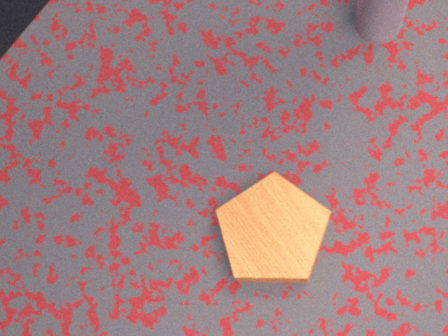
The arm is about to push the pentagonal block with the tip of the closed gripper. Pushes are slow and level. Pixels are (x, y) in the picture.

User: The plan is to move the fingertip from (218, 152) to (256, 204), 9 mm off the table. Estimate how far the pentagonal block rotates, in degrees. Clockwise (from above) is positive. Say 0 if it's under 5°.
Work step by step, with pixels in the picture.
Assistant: In the picture, it goes mostly down.
The center of mass is at (273, 232).
The push's line passes through the center of mass.
Pushing down, through the center of mass, slides it with almost no turn.
Answer: 0
